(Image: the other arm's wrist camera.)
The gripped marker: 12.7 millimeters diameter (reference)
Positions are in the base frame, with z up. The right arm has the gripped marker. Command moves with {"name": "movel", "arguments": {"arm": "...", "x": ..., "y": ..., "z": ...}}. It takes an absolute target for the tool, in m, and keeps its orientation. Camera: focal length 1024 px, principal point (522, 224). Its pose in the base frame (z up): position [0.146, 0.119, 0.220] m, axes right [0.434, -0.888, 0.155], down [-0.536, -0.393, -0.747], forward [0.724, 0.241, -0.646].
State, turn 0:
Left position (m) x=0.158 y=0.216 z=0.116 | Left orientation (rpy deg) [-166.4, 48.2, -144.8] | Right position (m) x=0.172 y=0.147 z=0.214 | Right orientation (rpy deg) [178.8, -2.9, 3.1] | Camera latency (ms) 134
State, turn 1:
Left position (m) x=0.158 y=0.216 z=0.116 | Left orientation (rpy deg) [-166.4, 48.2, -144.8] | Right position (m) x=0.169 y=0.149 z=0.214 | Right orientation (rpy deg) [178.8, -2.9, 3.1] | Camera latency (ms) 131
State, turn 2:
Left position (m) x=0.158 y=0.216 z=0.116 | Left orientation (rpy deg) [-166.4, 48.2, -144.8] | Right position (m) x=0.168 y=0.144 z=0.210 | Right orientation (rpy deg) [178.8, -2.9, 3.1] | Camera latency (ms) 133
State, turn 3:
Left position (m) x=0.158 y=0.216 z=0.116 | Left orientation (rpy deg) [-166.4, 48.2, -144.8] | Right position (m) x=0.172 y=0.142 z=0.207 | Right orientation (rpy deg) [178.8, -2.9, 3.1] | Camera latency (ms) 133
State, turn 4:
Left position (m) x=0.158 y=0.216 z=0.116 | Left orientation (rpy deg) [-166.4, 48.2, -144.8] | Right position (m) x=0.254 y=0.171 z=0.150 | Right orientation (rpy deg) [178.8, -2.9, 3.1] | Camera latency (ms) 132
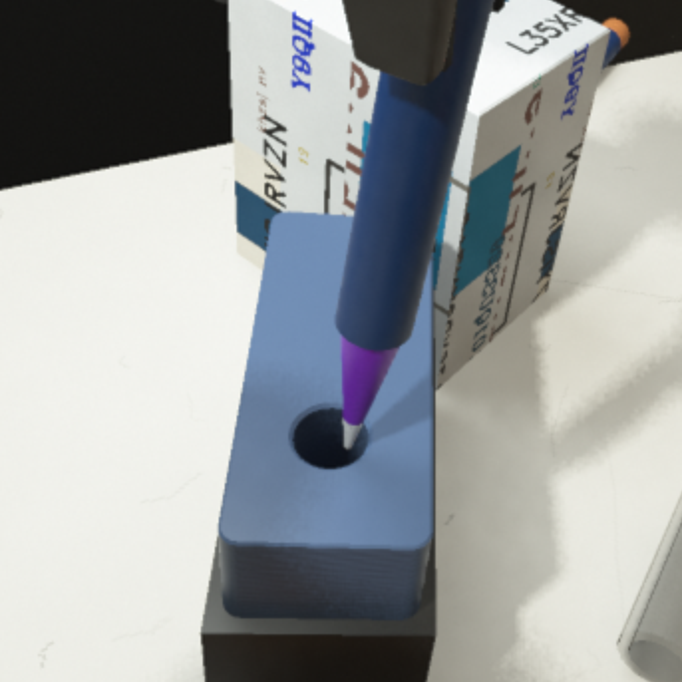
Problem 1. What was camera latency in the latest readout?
132 ms

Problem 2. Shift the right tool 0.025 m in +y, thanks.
{"name": "movel", "arguments": {"arm": "right", "x": 0.254, "y": 0.196, "z": 0.150}}

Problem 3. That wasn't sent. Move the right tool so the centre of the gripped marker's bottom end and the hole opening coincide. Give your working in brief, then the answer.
Now at x=0.254 y=0.171 z=0.150
Move by x=0.001 y=0.004 z=-0.002
x: 0.254 + 0.001 = 0.255
y: 0.171 + 0.004 = 0.175
z: 0.150 - 0.002 = 0.148
=> {"name": "movel", "arguments": {"arm": "right", "x": 0.255, "y": 0.175, "z": 0.148}}
